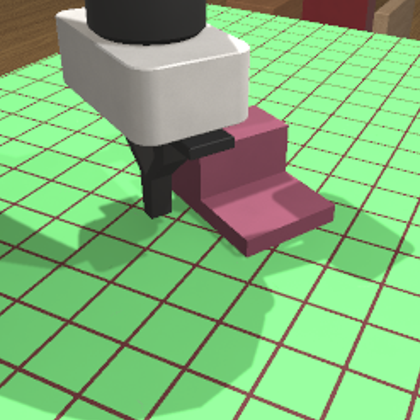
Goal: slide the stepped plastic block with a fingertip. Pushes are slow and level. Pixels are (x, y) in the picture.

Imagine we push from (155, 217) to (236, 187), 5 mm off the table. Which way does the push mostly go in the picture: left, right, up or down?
right

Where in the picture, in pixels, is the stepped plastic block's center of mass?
(238, 170)

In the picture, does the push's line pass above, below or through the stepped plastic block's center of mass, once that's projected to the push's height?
Through it

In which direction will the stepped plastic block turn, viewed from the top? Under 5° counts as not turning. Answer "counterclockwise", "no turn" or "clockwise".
no turn
